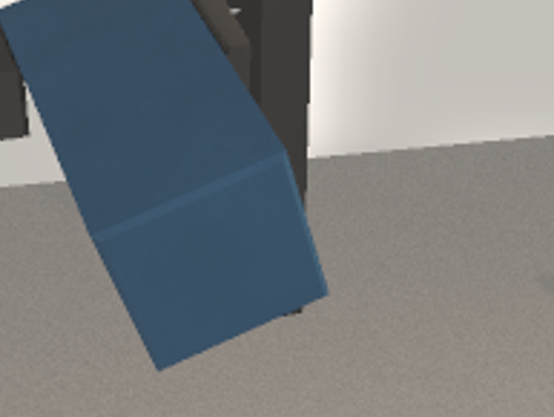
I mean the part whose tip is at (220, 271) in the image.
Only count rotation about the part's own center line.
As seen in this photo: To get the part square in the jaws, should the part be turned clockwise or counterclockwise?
clockwise
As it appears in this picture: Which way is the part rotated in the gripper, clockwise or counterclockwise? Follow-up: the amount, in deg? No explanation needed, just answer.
counterclockwise, 18 degrees
